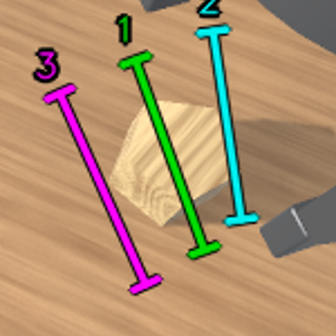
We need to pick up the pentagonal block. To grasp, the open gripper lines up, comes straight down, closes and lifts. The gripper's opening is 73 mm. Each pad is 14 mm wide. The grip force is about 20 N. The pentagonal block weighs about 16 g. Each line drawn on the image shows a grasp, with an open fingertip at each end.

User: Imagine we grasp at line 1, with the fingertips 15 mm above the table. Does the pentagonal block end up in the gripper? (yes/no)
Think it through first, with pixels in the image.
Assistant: Open fingertips: (135, 60) and (204, 250)
Way in: clear.
The fingers overlap it by 12 mm from their tips.
Width at the pads: 38 mm
Once gripped, the pads press on it head-on.
Weight: about 16 g
Center of mass: (171, 160), 1 mm horizontally from the middle of where it's gripped
The pads can hold that.
Answer: yes
